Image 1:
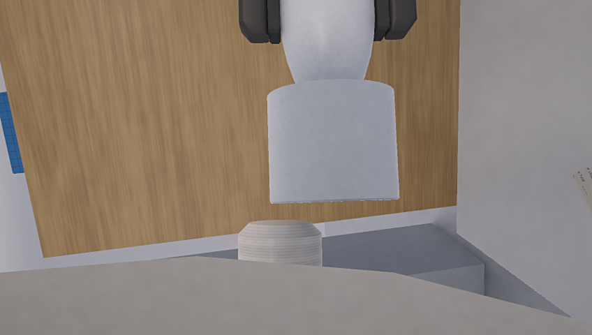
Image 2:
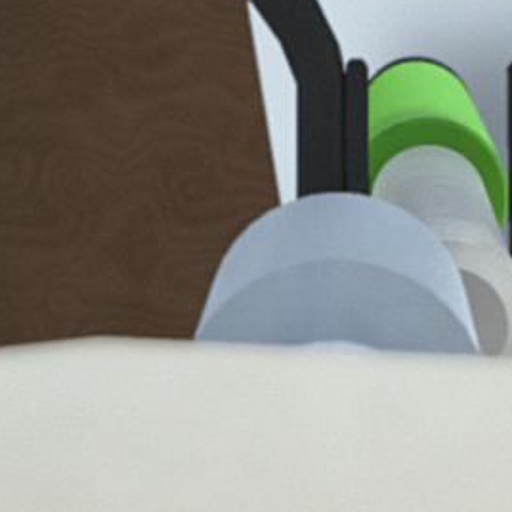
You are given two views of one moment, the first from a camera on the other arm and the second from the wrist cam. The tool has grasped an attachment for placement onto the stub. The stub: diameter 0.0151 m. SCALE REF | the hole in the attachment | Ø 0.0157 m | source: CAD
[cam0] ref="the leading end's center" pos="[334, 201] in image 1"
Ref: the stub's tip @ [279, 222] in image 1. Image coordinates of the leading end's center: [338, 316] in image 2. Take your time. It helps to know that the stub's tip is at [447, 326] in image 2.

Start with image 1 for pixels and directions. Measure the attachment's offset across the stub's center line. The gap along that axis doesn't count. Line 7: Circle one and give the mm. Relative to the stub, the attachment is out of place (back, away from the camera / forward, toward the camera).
Forward, toward the camera, 2.0 mm

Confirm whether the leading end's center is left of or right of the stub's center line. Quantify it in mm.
right, 9.7 mm

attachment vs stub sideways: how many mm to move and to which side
9.7 mm, left

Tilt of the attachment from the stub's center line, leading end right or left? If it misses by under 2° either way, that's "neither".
neither

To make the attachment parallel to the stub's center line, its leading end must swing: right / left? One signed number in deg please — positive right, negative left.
-1

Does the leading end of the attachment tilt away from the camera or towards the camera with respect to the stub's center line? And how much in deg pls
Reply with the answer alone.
towards, 3°

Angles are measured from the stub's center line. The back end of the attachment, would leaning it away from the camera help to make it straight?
No
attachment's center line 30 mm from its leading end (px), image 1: [327, 35]
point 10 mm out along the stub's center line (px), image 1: [279, 166]
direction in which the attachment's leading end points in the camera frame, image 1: [0.03, 1.00, -0.08]
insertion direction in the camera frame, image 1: [0.01, 1.00, -0.04]
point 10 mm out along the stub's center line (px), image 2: [452, 364]
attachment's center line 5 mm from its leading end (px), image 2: [337, 337]
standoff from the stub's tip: 3.7 mm
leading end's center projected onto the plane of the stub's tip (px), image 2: [340, 303]
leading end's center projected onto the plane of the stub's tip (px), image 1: [334, 222]

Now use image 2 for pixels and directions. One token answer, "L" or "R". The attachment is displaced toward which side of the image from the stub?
L

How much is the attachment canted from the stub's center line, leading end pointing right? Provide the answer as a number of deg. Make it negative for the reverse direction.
-1
